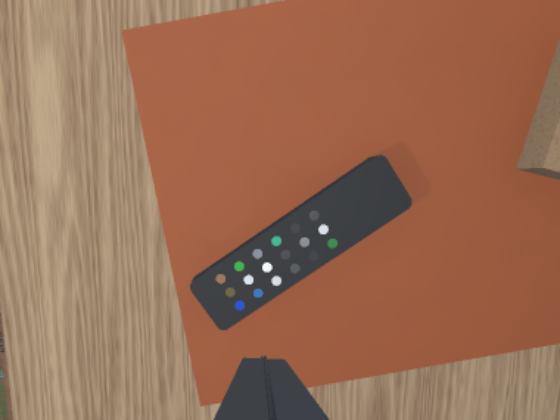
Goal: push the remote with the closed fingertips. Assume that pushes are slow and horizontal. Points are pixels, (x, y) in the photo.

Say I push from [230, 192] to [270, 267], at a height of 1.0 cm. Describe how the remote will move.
It slides, and turns counterclockwise by about 25° (seen from above).

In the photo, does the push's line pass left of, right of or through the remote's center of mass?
Left of it

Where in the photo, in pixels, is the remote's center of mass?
[298, 243]
